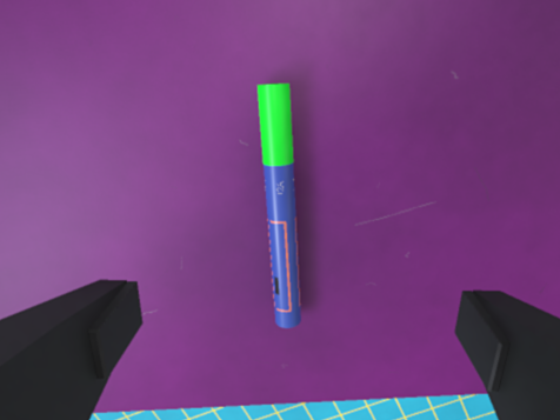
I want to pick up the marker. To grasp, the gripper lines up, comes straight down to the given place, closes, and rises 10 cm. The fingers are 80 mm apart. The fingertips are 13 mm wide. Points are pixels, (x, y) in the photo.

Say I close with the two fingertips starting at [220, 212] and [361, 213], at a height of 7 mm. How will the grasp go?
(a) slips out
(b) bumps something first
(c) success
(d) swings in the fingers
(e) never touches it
c
